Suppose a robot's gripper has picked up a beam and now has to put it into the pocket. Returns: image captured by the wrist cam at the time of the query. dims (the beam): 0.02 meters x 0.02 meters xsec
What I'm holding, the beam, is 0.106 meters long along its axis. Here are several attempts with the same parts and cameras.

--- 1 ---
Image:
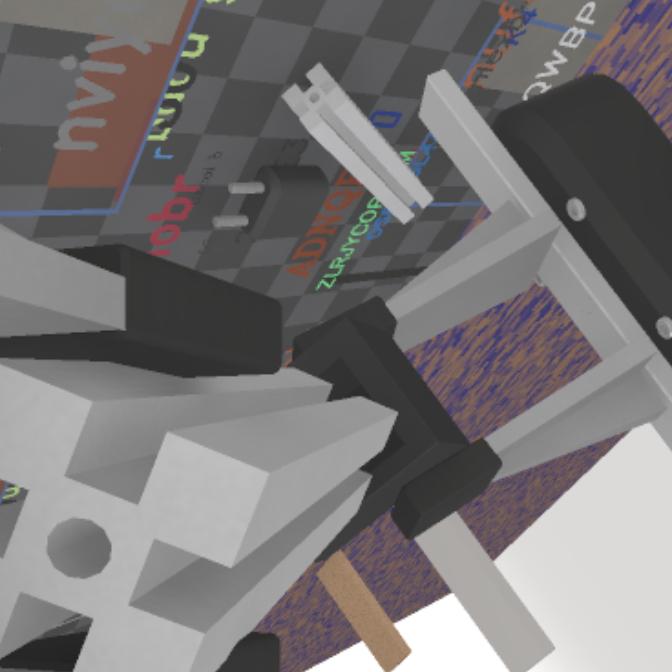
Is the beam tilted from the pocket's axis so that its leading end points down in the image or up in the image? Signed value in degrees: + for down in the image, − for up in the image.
-4

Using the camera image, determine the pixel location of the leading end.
(326, 440)

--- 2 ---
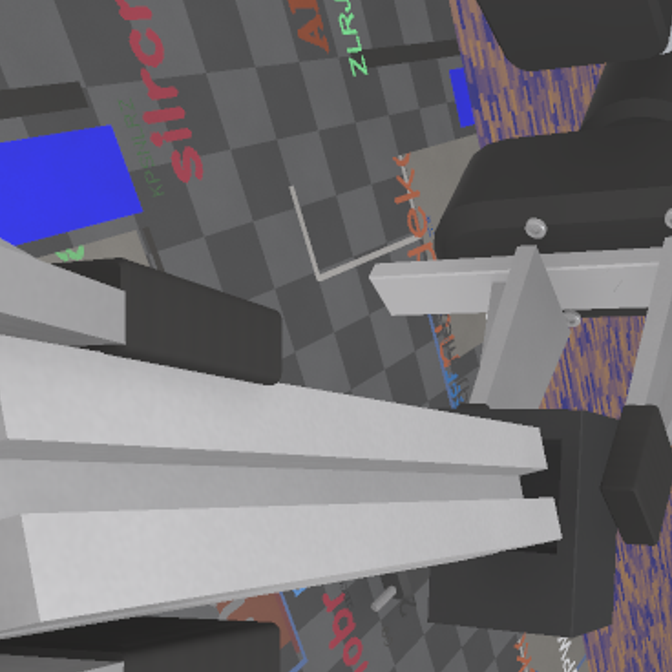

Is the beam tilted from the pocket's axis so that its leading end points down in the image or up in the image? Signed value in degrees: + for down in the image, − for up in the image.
-1

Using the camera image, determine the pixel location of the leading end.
(499, 495)

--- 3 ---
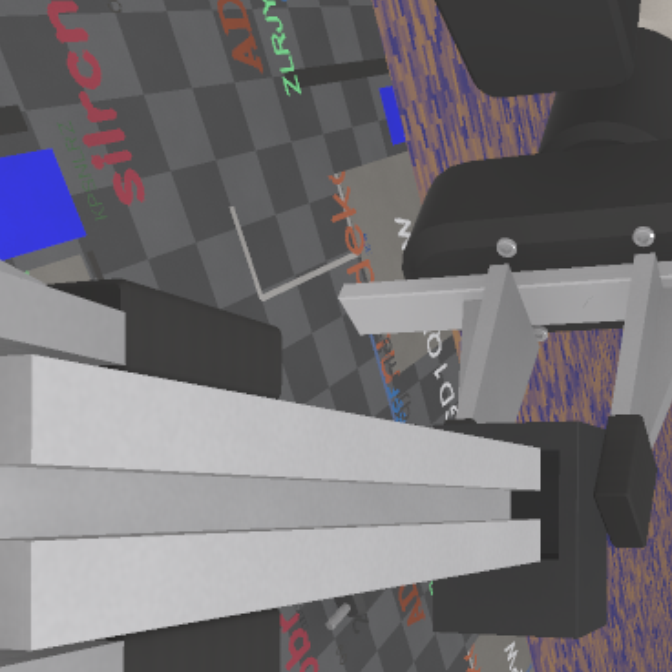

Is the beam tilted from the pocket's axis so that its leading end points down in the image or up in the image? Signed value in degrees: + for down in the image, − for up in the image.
0

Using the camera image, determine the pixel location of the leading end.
(487, 504)

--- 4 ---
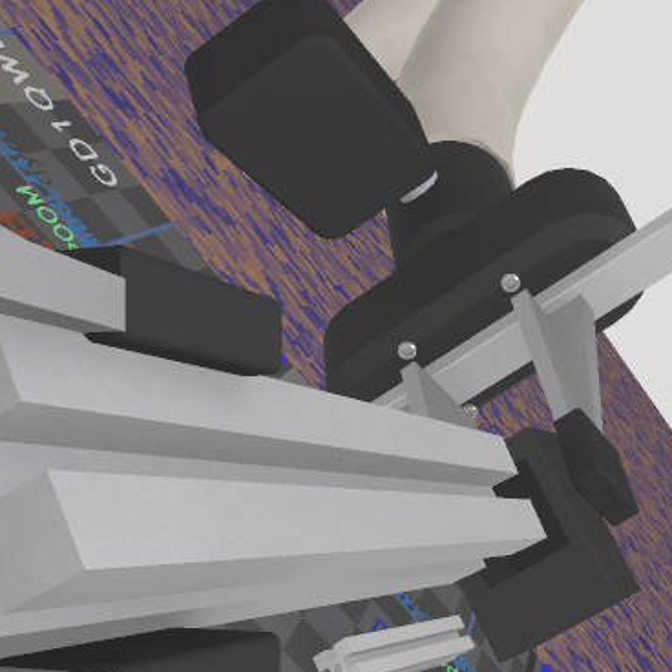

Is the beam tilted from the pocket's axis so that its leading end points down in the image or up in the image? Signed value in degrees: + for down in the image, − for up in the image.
0

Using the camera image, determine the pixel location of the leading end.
(476, 510)

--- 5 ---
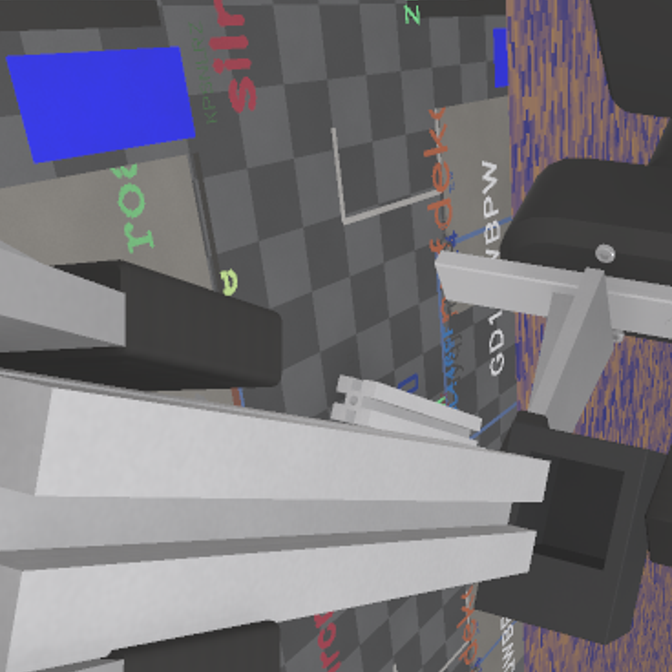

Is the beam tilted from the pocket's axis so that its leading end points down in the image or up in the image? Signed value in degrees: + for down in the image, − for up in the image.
0

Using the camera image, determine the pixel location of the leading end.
(488, 505)

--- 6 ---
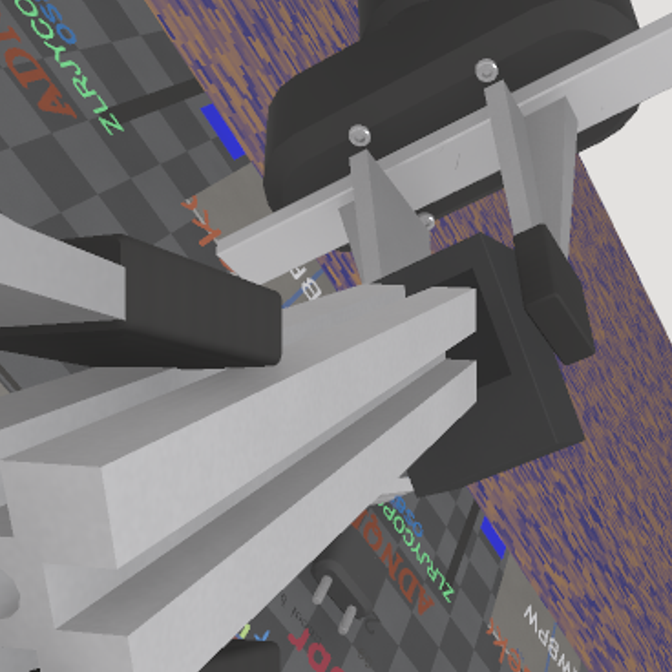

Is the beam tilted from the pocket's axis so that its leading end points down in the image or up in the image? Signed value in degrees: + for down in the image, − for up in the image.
-12

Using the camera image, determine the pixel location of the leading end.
(421, 343)

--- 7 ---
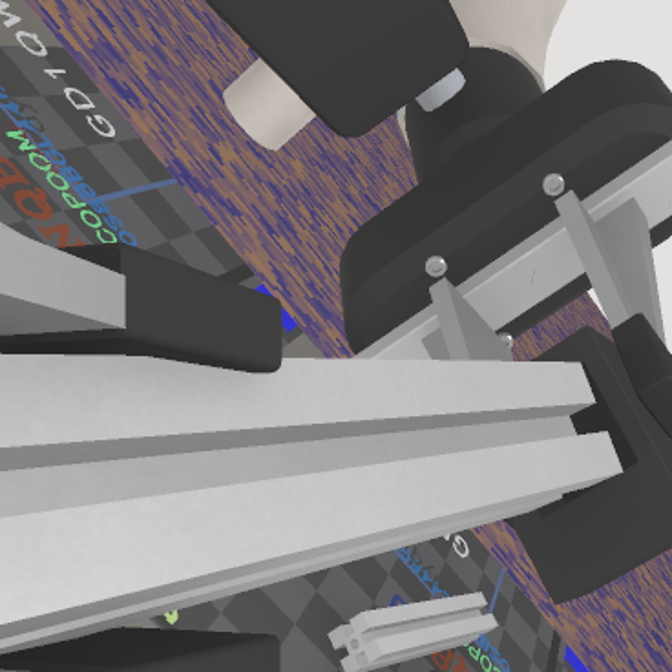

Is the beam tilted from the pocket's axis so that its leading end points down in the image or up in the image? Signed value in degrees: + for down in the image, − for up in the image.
-10

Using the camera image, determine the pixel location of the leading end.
(554, 439)

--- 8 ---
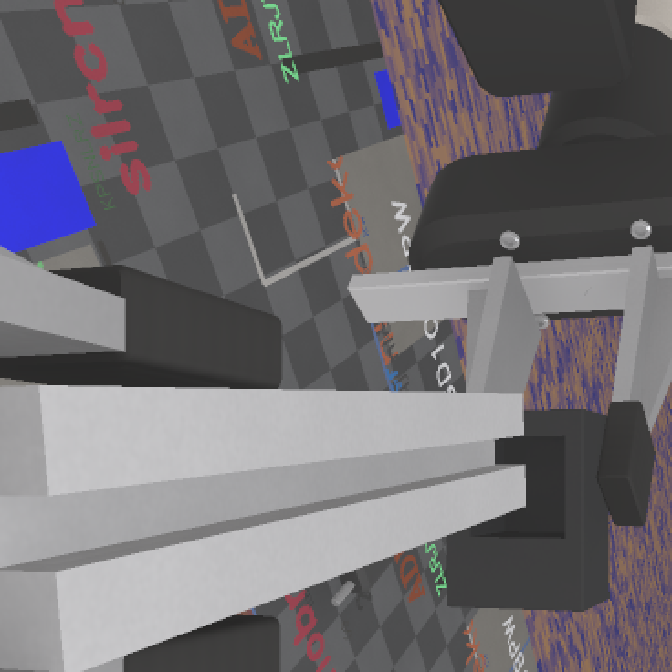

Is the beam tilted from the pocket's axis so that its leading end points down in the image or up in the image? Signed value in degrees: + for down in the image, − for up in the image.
-5

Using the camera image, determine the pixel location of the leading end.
(471, 450)
